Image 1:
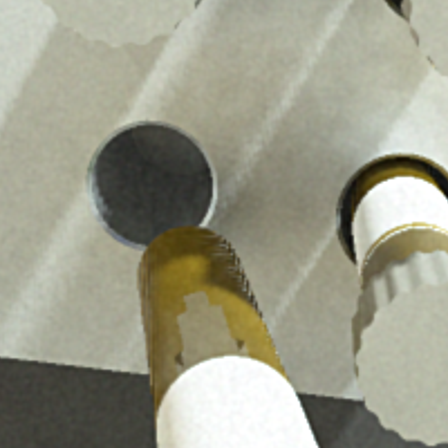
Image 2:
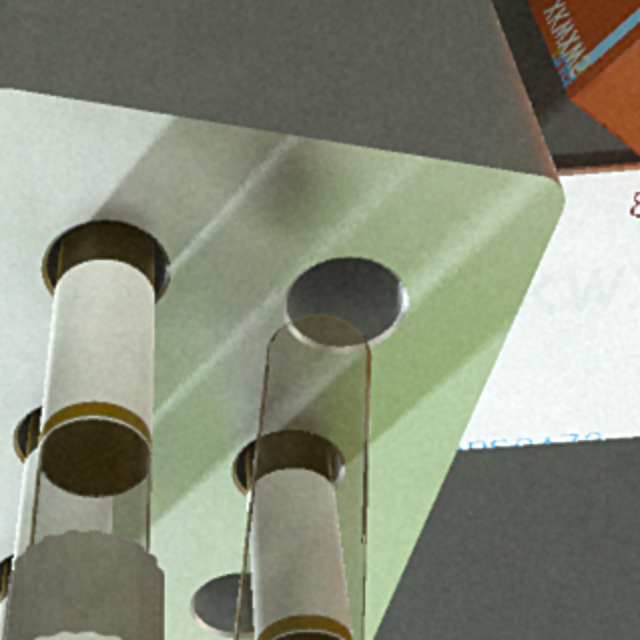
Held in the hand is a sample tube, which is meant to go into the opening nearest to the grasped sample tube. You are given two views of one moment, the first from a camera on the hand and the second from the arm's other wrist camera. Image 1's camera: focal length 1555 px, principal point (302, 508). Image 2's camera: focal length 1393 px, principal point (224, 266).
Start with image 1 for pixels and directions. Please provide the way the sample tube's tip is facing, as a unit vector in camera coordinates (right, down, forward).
[-0.13, -0.37, 0.92]

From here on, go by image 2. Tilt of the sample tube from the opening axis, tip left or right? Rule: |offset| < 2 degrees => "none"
right

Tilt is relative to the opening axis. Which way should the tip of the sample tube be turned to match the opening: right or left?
Left

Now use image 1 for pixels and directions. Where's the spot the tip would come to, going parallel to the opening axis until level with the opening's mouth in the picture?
(198, 242)

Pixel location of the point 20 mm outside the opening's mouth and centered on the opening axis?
(133, 228)

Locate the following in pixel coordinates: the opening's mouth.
(151, 187)

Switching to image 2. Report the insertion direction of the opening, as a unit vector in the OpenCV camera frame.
[-0.03, -0.62, 0.79]

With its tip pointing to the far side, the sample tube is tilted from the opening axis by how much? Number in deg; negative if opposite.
1.1

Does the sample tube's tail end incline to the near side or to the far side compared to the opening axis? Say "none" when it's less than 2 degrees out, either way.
none

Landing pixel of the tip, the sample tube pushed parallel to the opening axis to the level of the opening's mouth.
(308, 262)

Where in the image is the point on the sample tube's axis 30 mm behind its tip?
(302, 586)

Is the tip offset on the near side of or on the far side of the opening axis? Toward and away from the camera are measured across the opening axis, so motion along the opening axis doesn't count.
near side

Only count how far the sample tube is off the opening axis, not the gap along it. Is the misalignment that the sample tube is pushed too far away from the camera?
No

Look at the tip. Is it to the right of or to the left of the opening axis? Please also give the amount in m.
left, 0.0033 m

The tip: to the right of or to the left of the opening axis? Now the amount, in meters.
left, 0.0033 m

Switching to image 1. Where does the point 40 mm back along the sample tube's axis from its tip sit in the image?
(222, 398)

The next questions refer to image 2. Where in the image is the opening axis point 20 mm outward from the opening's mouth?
(364, 433)

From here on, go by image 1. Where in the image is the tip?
(189, 275)

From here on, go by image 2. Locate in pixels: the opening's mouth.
(345, 306)

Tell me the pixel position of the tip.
(319, 350)

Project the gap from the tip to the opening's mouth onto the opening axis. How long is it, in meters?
0.0145 m

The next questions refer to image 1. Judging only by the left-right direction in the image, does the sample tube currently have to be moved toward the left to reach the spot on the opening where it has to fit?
Yes

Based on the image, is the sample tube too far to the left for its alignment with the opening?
No
